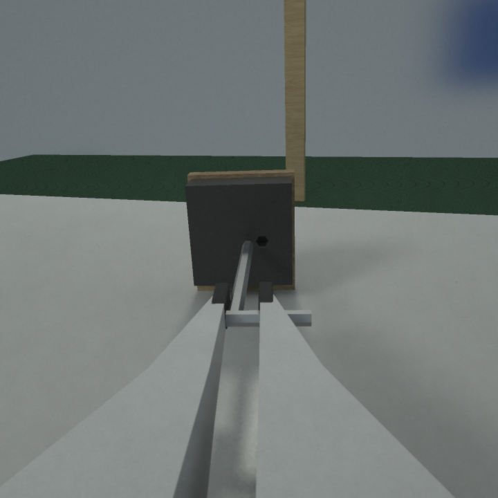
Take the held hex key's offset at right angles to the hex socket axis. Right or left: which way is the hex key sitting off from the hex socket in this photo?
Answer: left
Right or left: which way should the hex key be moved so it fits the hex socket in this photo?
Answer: right
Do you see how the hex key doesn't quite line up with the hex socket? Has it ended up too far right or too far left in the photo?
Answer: It's ended up too far left.
